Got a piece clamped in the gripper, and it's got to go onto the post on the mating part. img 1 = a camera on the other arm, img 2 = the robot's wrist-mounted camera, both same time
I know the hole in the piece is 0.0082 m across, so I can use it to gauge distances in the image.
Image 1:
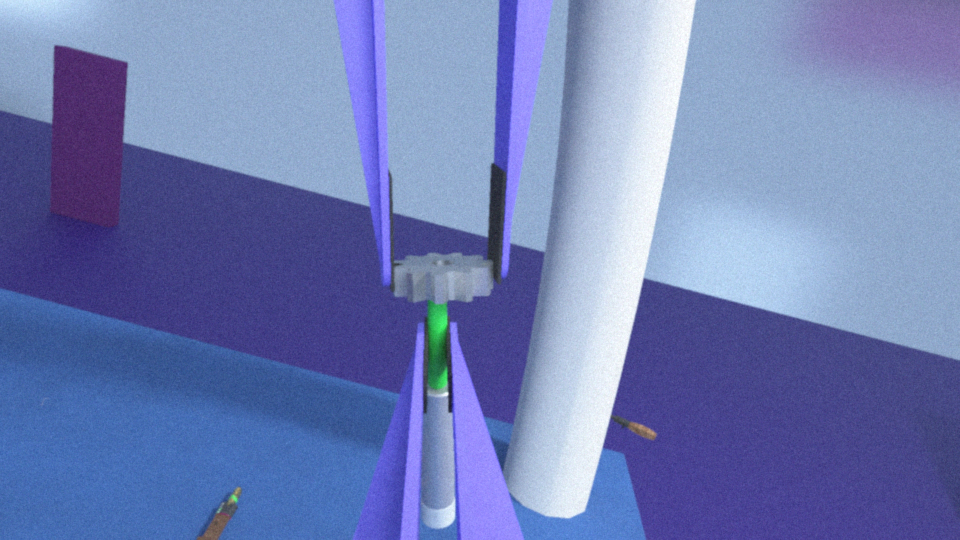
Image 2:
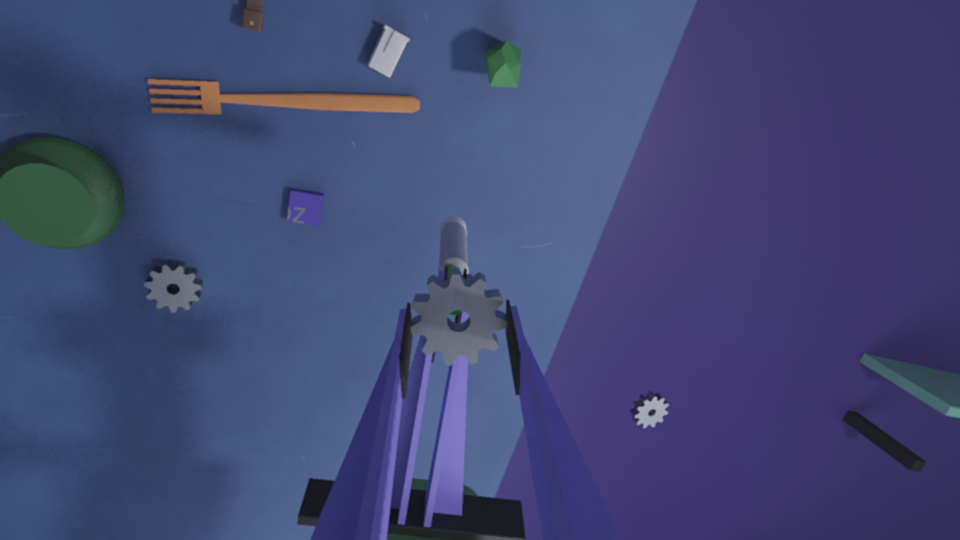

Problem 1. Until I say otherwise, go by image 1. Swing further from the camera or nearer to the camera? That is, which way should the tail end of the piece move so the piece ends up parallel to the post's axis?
nearer

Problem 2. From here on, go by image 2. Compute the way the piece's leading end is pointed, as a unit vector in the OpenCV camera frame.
[-0.03, -0.27, 0.96]

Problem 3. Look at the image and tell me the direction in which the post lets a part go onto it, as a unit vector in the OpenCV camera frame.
[-0.03, -0.39, 0.92]

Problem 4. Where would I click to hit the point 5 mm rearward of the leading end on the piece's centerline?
(458, 317)

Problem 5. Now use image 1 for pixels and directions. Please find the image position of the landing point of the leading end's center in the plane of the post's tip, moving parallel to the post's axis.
(442, 295)

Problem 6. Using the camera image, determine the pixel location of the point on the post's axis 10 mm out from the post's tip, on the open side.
(436, 267)

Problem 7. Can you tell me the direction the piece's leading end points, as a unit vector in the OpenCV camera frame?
[0.01, 0.97, 0.24]

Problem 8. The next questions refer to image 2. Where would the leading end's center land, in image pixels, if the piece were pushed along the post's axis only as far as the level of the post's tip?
(458, 309)

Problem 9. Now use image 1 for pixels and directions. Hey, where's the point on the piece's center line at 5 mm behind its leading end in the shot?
(442, 275)

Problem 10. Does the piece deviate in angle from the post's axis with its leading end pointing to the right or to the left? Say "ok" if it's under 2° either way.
ok

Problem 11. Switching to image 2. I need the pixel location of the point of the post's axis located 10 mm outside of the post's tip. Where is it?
(453, 321)

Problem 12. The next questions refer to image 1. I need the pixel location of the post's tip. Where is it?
(437, 295)

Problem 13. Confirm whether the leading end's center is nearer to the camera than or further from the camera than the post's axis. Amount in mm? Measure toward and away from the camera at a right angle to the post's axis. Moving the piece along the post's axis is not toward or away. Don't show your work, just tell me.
0.2 mm nearer

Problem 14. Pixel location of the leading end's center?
(442, 289)

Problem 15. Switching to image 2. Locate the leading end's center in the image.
(458, 312)

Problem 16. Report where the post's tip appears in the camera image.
(453, 308)
